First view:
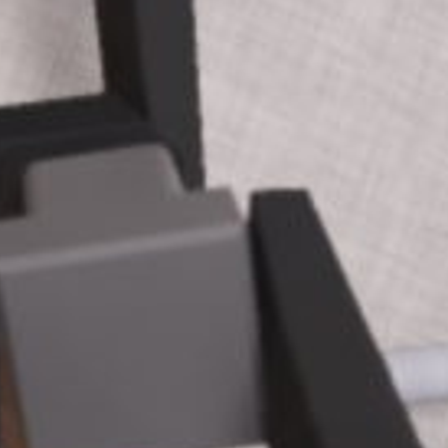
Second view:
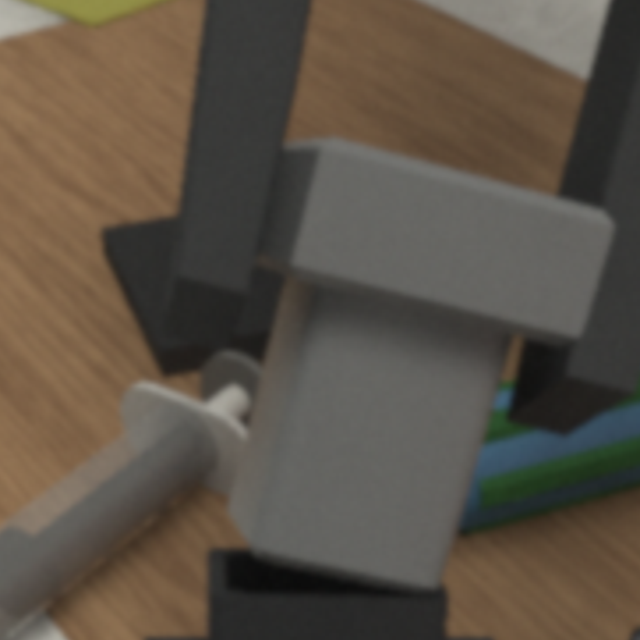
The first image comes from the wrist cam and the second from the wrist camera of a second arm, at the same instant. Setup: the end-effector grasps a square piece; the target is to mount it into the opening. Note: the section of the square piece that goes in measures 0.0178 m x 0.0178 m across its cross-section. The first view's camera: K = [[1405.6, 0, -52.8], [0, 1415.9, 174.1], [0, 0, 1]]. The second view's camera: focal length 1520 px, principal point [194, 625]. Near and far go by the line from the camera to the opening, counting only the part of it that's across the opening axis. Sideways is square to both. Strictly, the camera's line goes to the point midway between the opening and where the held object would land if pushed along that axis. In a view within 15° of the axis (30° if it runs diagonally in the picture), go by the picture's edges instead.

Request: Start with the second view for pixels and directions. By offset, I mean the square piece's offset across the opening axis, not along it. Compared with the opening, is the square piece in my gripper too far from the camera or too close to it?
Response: It's too close to the camera.

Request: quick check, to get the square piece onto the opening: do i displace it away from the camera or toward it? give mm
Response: away from the camera, 4.0 mm

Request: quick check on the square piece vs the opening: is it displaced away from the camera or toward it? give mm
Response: toward the camera, 4.0 mm

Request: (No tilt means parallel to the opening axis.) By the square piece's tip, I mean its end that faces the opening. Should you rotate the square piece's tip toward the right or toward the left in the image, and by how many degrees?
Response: Toward the right, 13.9°

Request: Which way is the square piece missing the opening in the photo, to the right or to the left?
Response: It's missing it to the right.

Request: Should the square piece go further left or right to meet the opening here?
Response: left

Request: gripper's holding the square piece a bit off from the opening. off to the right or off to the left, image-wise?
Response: to the right
